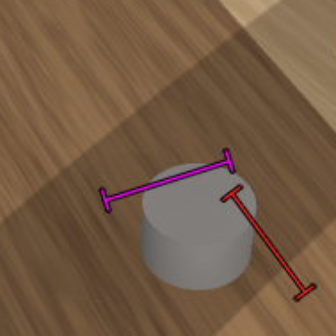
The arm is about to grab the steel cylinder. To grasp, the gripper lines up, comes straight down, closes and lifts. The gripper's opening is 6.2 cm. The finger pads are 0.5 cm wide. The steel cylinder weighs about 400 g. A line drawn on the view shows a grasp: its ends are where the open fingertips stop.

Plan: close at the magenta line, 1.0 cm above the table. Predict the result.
The fingers miss it, and close on air.
